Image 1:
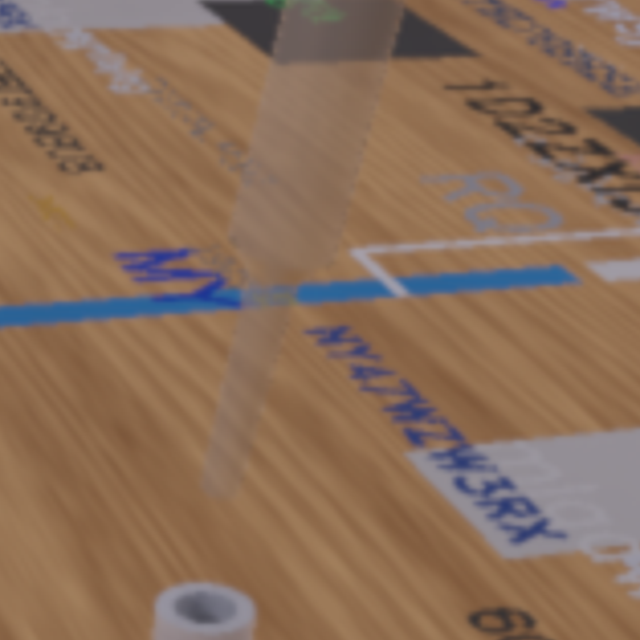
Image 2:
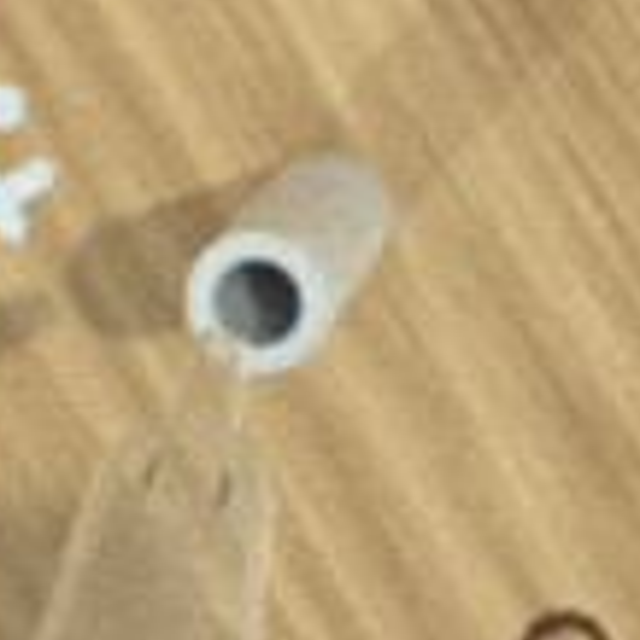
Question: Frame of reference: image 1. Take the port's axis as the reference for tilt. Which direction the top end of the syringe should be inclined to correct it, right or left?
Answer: It should be inclined to the left.
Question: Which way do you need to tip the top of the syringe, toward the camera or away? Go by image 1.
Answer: away
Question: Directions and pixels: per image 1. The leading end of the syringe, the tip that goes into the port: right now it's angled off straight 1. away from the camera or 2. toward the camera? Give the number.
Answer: 1
